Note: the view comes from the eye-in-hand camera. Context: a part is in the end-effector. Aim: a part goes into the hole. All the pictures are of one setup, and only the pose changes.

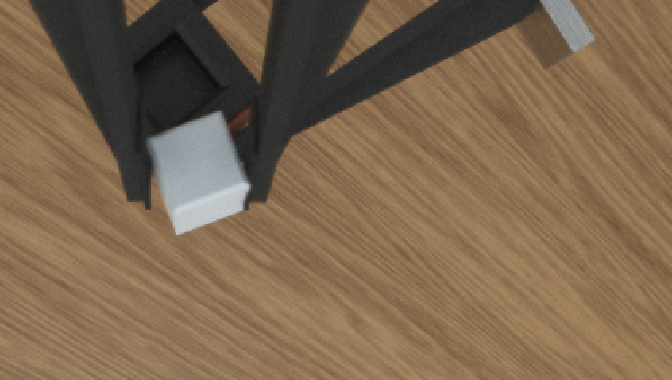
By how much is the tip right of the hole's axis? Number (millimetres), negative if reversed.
+5.8

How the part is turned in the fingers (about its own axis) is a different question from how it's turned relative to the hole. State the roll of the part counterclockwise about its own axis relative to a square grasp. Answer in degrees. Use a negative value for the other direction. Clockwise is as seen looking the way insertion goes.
+21

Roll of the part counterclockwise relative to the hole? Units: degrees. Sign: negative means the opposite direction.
-19

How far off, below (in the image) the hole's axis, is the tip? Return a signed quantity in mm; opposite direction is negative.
+24.4
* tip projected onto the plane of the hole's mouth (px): (196, 192)
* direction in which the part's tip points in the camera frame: [0.00, 0.07, 1.00]
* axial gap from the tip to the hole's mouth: 1.8 mm

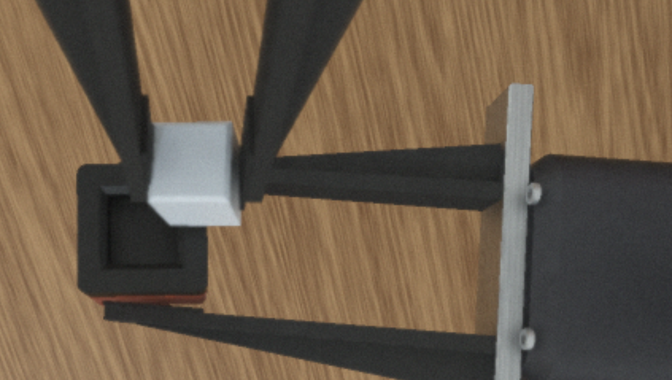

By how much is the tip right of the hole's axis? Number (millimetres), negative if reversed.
+14.2

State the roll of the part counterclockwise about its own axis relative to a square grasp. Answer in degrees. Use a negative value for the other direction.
-2

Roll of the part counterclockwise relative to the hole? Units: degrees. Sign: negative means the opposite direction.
-3

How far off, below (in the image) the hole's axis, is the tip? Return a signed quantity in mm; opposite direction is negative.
-6.9
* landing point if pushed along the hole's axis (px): (206, 196)
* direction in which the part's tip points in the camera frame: [0.16, 0.08, 0.98]

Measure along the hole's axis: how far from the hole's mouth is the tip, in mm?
Can't tell exactly from nearly end-on: roughly 1 to 18 mm. A side view would settle it.

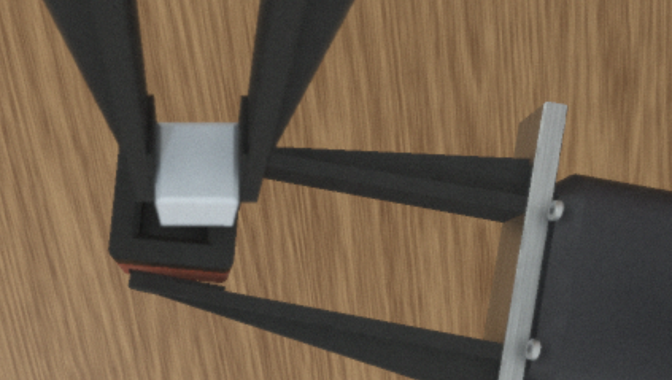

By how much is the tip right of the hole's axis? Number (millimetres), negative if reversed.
+4.7

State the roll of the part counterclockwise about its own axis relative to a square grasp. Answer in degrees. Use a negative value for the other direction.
0

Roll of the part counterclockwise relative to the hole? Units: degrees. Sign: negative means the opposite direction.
+5

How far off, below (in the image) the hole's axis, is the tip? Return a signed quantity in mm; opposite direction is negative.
-0.1
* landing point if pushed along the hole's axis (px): (196, 201)
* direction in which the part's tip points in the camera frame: [0.00, 0.07, 1.00]

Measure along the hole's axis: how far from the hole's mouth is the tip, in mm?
Can't tell exactly from nearly end-on: roughly 7 to 25 mm. A side view would settle it.

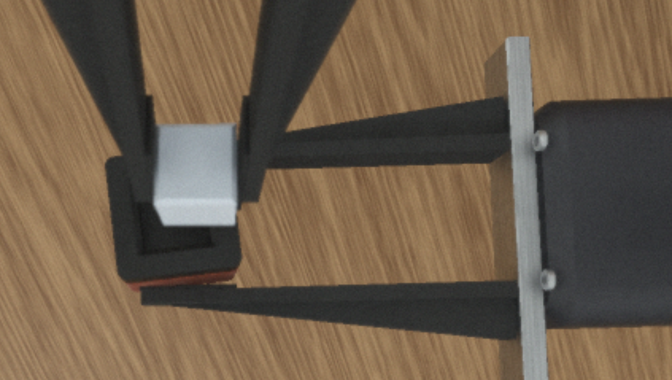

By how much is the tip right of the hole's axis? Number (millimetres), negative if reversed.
+6.0

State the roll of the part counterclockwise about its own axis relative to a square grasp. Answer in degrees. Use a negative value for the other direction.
0

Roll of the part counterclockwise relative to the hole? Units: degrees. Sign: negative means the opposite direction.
-7

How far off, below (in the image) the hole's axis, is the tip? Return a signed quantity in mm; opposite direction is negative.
-2.3
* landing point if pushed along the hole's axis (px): (199, 201)
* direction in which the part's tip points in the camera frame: [0.04, 0.05, 1.00]

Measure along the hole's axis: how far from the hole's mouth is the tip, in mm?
Can't tell exactly from nearly end-on: roughly 8 to 25 mm. A side view would settle it.

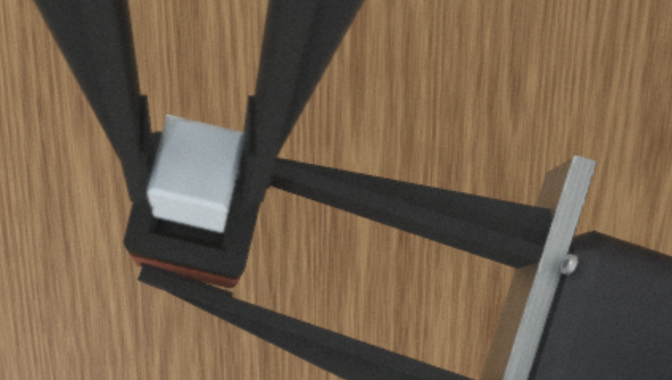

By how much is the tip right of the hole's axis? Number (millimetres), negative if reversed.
0.0

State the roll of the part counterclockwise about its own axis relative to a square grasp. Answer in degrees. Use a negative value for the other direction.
-13

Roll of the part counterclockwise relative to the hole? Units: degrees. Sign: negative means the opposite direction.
0

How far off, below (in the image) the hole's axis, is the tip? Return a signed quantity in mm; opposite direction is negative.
-0.1
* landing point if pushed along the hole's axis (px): (196, 202)
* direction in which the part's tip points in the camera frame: [0.00, 0.07, 1.00]

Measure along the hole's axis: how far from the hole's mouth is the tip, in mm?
Can't tell exactly from nearly end-on: roughly 9 to 26 mm. A side view would settle it.

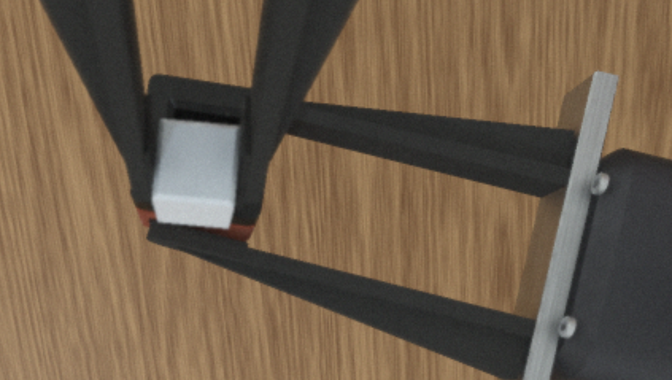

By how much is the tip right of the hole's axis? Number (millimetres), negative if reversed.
-1.5

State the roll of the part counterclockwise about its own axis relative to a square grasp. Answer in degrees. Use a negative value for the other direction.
-5

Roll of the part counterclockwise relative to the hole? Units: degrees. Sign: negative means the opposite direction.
+4

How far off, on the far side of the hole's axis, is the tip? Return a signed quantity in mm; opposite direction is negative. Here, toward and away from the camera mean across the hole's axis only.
-10.3
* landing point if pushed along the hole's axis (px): (196, 192)
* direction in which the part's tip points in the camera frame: [0.00, 0.07, 1.00]
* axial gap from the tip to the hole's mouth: 1.1 mm

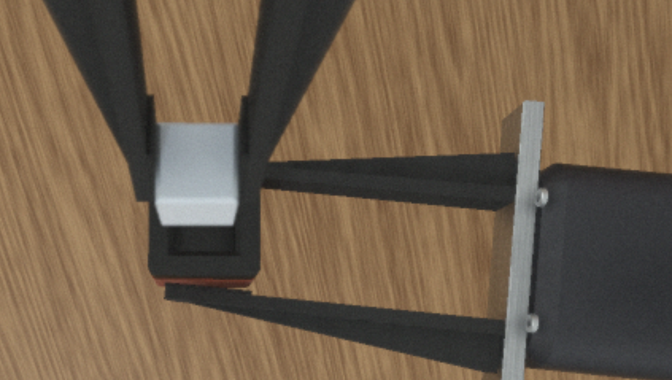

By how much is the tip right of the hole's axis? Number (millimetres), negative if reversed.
-1.7

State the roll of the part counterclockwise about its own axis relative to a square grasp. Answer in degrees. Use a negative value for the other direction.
0

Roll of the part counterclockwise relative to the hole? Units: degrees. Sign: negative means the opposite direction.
0

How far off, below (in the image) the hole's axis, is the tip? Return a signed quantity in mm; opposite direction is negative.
-0.3
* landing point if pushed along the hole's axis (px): (197, 218)
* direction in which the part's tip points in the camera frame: [0.01, 0.06, 1.00]

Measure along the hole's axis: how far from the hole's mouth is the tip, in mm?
Can't tell exactly from nearly end-on: roughly 27 to 47 mm. A side view would settle it.

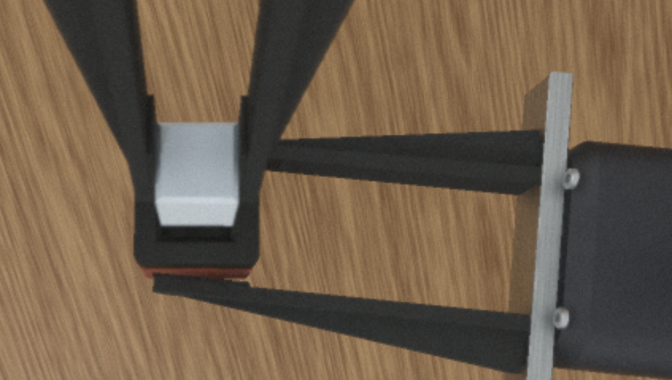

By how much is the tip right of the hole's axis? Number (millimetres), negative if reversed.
0.0

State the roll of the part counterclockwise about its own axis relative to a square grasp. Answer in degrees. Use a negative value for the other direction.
0

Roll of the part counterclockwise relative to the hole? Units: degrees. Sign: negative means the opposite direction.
0

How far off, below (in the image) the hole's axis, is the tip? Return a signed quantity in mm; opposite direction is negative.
0.0
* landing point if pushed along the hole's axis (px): (196, 201)
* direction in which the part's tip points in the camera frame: [0.00, 0.07, 1.00]

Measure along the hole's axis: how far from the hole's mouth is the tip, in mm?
Can't tell exactly from nearly end-on: roughly 8 to 25 mm. A side view would settle it.
